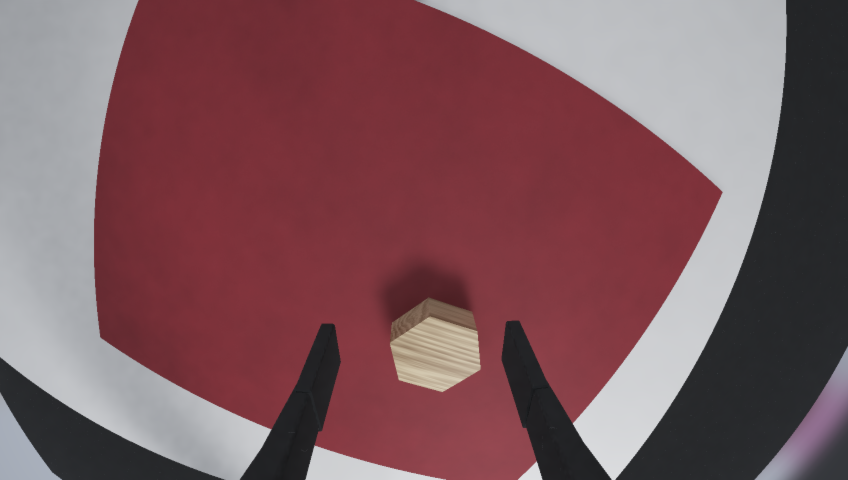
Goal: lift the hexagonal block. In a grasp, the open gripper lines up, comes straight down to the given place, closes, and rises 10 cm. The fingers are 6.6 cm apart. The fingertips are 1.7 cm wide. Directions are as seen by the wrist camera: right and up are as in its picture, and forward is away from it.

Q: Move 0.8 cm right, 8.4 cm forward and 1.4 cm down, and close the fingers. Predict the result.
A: It's held firmly, and lifts cleanly.

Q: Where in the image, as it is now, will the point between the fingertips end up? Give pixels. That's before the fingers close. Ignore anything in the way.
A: [435, 326]

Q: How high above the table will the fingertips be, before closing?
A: 0.9 cm

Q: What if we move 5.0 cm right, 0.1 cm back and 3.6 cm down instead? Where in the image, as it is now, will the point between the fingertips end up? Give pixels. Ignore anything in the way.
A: [537, 419]

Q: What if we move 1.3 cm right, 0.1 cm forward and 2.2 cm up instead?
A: [453, 289]
